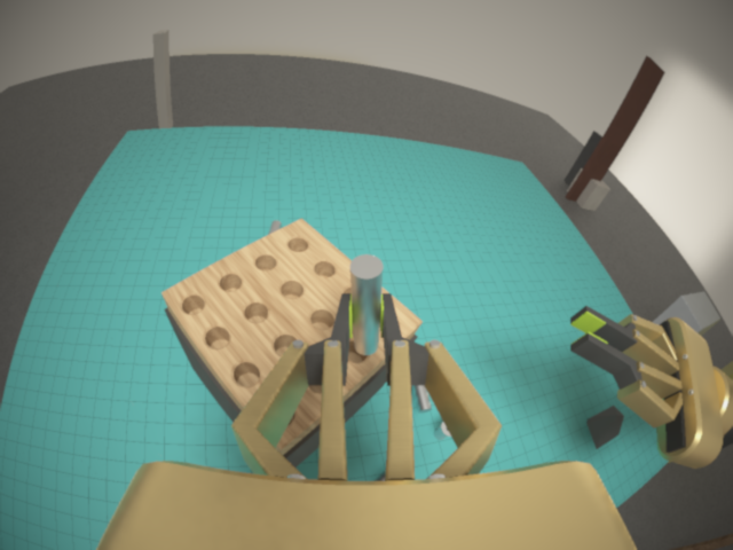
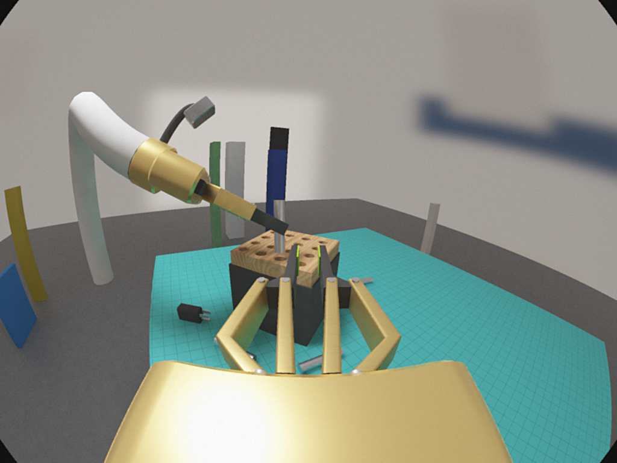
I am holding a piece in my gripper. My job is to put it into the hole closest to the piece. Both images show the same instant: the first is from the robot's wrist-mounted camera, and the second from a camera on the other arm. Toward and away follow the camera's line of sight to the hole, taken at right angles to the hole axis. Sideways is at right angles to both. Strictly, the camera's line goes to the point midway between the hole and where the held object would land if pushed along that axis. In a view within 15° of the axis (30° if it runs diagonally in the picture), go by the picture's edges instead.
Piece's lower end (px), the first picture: (366, 344)
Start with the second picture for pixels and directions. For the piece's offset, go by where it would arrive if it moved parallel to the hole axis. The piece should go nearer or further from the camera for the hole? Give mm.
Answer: Further, 4 mm.
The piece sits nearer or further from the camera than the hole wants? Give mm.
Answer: Nearer, 4 mm.
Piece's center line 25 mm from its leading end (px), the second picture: (279, 234)
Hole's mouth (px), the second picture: (280, 258)
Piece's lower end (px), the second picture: (279, 251)
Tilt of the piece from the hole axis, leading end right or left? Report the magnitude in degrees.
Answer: 2° right
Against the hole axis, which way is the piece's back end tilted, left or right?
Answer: Left
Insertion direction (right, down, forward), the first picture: [-0.22, 0.64, 0.74]
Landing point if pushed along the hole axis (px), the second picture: (279, 259)
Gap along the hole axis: 12 mm
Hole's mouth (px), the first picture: (356, 350)
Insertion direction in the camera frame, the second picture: [-0.07, 0.95, 0.31]
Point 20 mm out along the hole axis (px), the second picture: (280, 245)
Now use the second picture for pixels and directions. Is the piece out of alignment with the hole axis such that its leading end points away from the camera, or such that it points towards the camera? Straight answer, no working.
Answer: Towards
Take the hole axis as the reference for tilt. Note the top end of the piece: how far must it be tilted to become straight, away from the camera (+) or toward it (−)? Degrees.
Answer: -12°
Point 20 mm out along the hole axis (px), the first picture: (362, 336)
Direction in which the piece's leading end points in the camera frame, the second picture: [0.00, 0.99, 0.11]
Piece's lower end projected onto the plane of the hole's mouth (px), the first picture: (362, 353)
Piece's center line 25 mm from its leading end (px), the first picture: (366, 323)
